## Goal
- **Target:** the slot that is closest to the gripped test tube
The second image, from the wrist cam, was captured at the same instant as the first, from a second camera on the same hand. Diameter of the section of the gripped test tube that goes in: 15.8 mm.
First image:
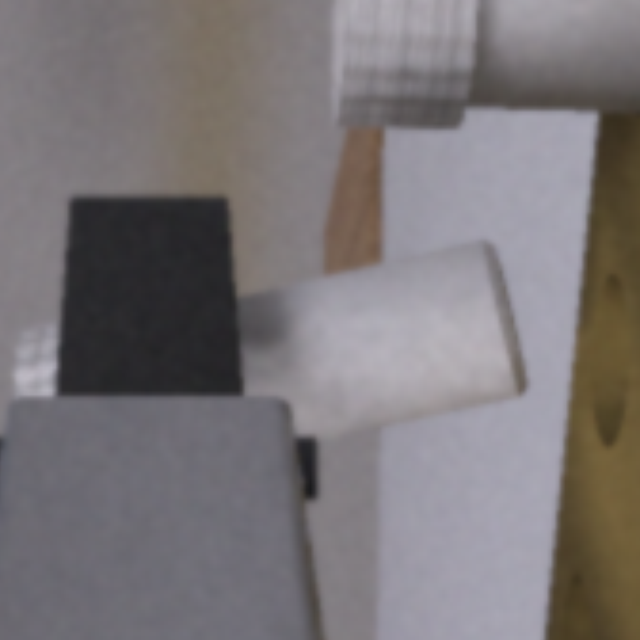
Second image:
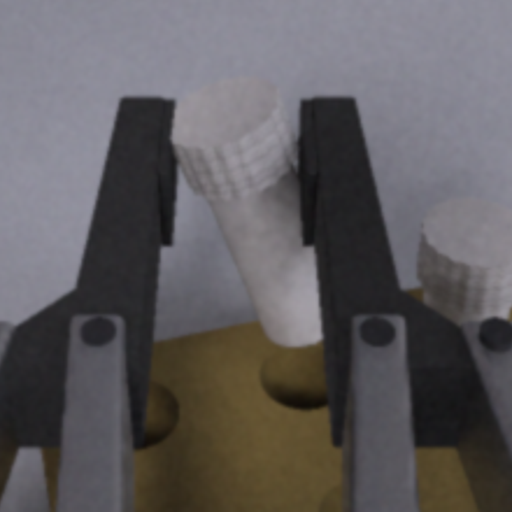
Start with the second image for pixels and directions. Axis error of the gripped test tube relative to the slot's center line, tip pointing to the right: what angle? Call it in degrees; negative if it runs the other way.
+18.0

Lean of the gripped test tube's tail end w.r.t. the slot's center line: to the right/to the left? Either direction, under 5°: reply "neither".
Left

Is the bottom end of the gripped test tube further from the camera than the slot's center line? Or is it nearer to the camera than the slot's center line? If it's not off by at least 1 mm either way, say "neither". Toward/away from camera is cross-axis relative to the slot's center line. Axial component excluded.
Further

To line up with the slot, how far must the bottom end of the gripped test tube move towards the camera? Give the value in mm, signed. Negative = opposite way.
+6.3
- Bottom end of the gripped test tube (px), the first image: (511, 316)
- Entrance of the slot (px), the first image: (609, 360)
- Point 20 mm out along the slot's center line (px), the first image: (396, 353)
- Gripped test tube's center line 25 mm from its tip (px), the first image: (264, 371)
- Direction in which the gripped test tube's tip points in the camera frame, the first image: [0.95, -0.23, -0.22]
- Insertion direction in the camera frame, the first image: [1.00, 0.03, -0.05]
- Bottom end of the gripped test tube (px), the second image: (304, 317)
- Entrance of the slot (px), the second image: (303, 375)
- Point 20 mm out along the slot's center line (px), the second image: (307, 294)
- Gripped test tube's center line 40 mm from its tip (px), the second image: (237, 150)
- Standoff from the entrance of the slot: 8.5 mm
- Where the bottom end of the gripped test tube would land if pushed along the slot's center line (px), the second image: (303, 351)
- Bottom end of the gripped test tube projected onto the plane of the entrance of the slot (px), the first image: (599, 318)
